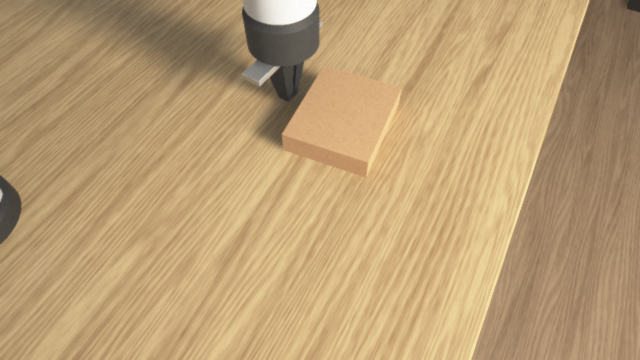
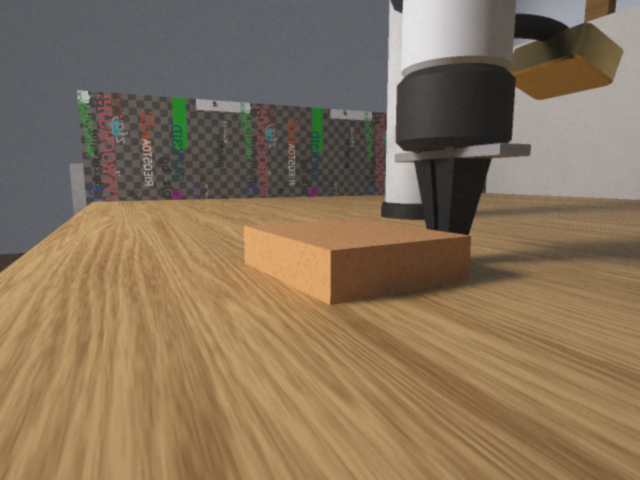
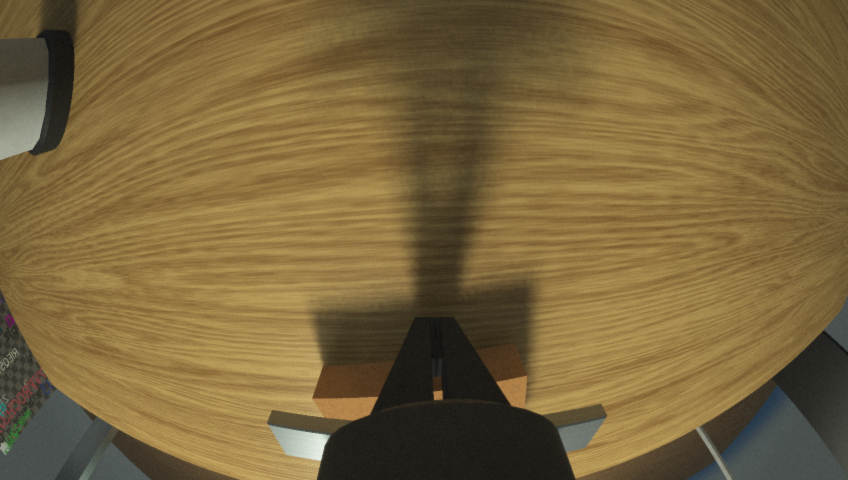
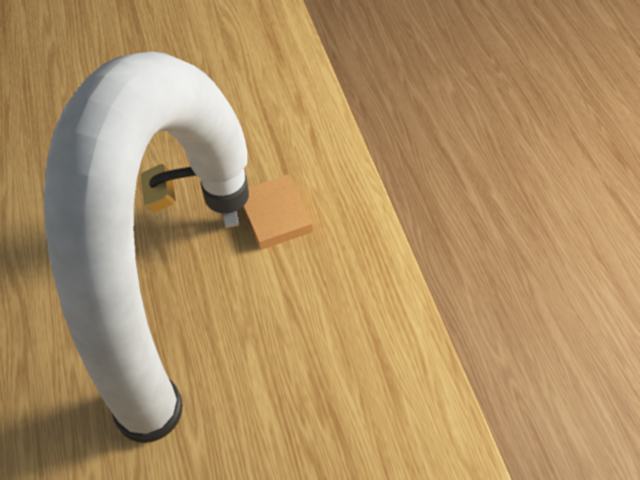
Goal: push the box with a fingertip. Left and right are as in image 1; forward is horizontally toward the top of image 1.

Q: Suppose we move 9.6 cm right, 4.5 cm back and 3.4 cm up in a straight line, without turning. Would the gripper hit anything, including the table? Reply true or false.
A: true
